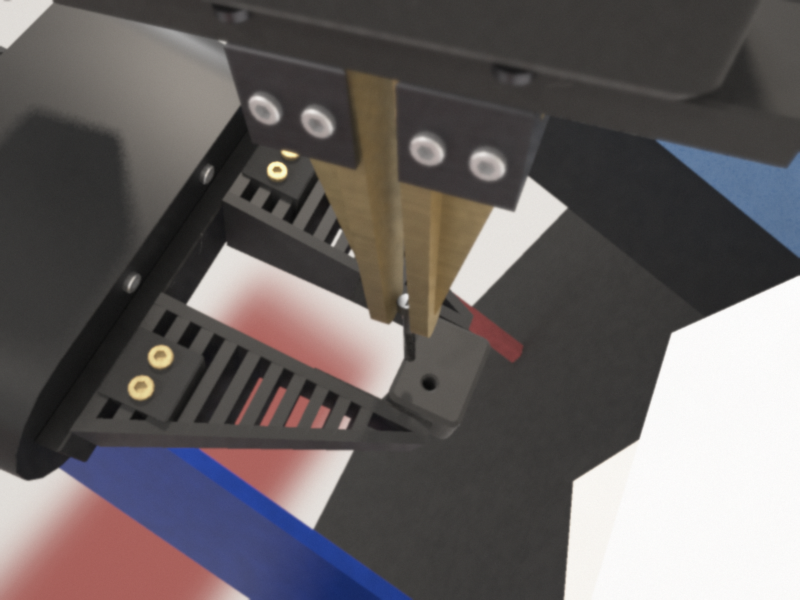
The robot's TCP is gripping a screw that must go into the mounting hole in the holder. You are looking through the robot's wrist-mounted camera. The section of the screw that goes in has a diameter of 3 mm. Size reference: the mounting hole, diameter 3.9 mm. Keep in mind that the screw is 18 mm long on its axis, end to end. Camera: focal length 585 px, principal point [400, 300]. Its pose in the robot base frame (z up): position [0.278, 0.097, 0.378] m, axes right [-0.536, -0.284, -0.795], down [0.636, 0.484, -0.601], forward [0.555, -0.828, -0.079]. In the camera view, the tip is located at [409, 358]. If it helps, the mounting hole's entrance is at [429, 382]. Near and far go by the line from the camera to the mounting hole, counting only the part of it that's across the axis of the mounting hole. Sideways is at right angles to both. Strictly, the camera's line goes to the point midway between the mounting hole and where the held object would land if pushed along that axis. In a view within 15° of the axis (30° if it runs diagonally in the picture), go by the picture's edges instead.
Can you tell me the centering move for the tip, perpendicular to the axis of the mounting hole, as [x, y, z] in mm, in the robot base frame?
[-1.6, 0.6, -7.0]
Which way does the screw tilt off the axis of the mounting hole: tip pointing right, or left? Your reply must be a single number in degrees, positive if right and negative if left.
16
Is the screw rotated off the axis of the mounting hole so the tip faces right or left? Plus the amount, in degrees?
16° right
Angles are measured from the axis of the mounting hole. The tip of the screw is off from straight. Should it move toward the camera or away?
away
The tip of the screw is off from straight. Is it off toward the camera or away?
toward
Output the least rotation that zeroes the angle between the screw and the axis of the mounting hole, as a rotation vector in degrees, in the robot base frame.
[-14, -14, -18]
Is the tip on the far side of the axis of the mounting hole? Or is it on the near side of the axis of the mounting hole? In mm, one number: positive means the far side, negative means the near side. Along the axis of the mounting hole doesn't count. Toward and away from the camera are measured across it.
0.7
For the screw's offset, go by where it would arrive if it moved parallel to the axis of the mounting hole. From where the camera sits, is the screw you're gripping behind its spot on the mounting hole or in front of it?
Behind
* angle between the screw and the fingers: 18°
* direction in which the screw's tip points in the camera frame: [0.02, 0.77, 0.63]
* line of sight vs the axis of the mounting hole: 19°
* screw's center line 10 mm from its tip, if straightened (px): [414, 344]
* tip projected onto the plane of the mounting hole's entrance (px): [405, 369]
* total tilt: 27°
